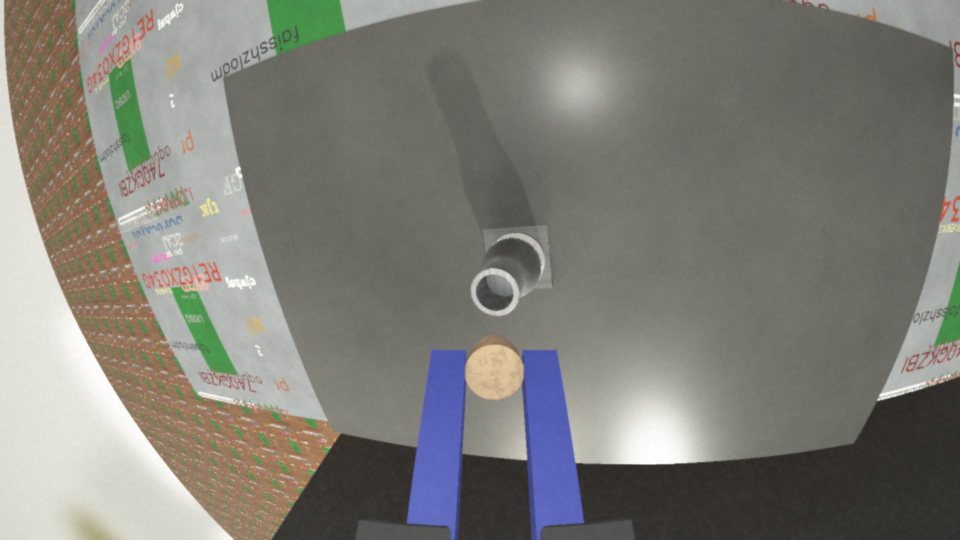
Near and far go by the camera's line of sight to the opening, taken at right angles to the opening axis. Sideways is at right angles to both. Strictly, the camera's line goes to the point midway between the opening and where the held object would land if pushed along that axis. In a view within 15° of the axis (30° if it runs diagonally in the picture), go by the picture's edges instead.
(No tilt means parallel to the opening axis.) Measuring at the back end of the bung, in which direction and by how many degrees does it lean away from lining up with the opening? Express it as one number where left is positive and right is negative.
-8°
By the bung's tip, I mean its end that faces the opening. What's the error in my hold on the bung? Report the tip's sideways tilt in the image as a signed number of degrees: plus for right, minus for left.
-8°
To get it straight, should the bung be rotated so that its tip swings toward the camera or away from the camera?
Toward the camera
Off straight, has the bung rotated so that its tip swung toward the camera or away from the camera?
Away from the camera
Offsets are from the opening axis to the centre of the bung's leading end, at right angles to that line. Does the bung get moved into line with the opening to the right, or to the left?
left
